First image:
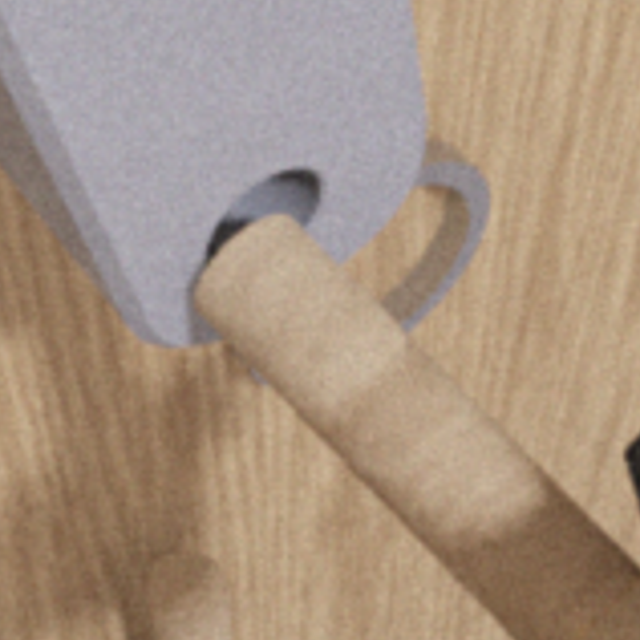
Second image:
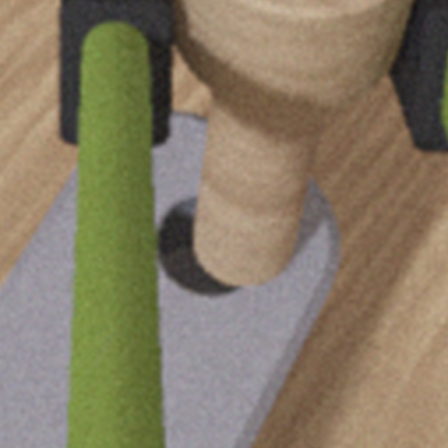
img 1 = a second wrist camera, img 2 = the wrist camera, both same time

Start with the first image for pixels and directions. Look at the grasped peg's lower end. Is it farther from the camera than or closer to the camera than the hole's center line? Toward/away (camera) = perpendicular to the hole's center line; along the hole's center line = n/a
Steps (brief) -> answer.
The first image: leading end at (245, 265), hole at (267, 226)
The second image: leading end at (243, 240), hole at (209, 242)
Let g be the gap along the axis, d the offset away from the first image's camera, and s the offset to the right in the first image
s ≈ -3.2 mm
In the first image it looks 1.2 mm out along the axis: 0.86 g + 0.5 d + 0.01 s = 1.2
In the second image it looks 1.3 mm out along the axis: 0.36 g + 0.93 d = 1.3
Solving: g = 0.8 mm, d = 1.1 mm
Final answer: Farther

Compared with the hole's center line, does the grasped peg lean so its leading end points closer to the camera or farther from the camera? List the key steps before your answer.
Leading end at (245, 265)
30 mm back along its center line: (511, 536)
If it were straight, that would be at (483, 547)
The difference has a component of 12.4 px farther from the camera
At about 4.25 px/mm, that's 12.4 / 4.25 = 2.9 mm
Its tail end leans asin(2.9 / 30) = 6° that way, so its leading end points closer to the camera
Final answer: Closer

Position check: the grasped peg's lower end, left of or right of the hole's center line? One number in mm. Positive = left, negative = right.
3.2

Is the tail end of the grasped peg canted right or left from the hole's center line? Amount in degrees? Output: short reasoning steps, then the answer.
Leading end at (245, 265)
30 mm back along its center line: (511, 536)
If it were straight, that would be at (483, 547)
The difference has a component of 28.4 px right
At about 13.81 px/mm, that's 28.4 / 13.81 = 2.1 mm
Its tail end leans asin(2.1 / 30) = 4° that way, so its leading end points left
Final answer: Right, 4°

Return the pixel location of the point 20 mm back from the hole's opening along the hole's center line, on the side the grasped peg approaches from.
(423, 408)

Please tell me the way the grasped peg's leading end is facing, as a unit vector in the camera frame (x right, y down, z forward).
[-0.67, -0.70, 0.25]

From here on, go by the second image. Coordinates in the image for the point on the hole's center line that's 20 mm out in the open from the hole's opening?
(232, 167)

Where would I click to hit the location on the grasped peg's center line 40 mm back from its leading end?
(284, 20)

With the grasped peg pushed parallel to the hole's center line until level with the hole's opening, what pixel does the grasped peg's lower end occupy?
(242, 243)

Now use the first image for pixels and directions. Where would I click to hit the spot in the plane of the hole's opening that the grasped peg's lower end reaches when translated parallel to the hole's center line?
(240, 259)
